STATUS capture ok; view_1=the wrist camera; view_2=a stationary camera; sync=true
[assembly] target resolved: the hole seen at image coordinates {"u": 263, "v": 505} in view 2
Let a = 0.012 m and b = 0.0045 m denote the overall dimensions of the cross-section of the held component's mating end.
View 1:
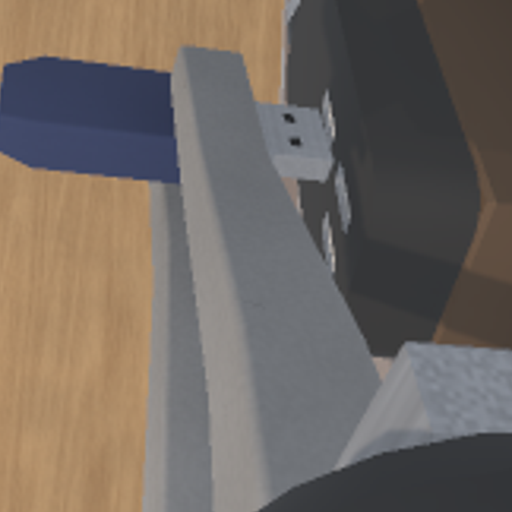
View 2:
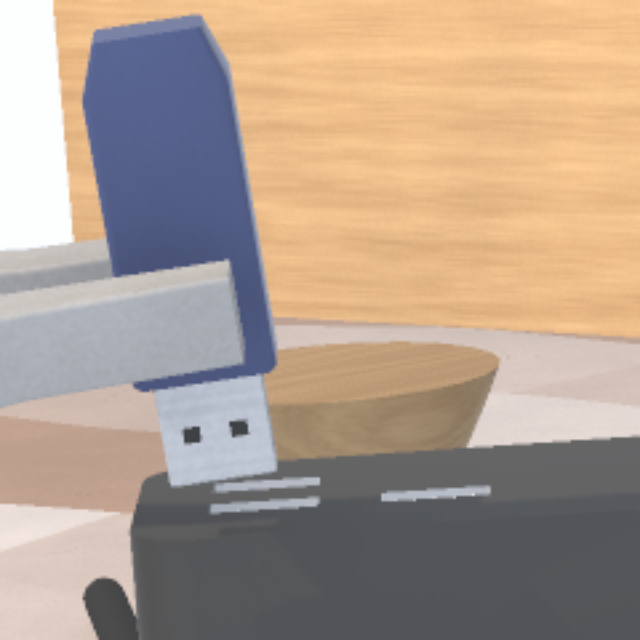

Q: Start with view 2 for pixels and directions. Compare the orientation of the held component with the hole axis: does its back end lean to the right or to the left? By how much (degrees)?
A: Left, 5°
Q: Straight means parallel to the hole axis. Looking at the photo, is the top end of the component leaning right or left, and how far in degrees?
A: Left, 5°
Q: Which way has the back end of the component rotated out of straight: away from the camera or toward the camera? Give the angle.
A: Toward the camera, 6°
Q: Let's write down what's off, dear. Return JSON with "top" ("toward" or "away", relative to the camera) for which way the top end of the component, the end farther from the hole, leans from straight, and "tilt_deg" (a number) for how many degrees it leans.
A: {"top": "toward", "tilt_deg": 6}
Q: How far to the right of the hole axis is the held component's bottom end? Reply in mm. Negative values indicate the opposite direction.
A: -4.1
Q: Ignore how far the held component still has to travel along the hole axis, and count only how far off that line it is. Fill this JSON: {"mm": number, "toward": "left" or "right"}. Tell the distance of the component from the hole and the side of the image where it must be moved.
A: {"mm": 4.1, "toward": "right"}
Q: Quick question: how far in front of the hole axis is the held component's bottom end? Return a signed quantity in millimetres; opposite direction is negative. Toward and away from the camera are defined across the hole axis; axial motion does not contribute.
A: 14.3
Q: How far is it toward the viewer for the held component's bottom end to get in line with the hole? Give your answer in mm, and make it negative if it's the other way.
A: -14.3
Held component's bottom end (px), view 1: x=322, y=144
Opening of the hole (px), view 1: x=342, y=197
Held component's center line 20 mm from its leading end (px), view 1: x=199, y=129
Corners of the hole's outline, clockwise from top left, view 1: x=340, y=160, x=351, y=215, x=344, y=236, x=334, y=181
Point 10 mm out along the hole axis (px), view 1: x=284, y=192
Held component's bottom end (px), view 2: x=224, y=474
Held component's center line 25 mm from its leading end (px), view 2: x=186, y=259
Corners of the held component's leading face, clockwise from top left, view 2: x=172, y=476, x=278, y=460, x=277, y=472, x=170, y=488
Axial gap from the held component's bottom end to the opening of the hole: 6.7 mm
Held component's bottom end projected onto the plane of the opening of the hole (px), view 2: x=229, y=533
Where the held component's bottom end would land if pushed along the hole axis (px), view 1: x=364, y=148
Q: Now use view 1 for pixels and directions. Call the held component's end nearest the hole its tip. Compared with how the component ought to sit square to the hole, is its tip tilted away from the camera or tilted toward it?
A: Away from the camera
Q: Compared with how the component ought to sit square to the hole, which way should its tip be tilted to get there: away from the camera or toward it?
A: Toward it
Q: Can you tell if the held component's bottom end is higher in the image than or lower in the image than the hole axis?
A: Higher
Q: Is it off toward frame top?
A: Yes
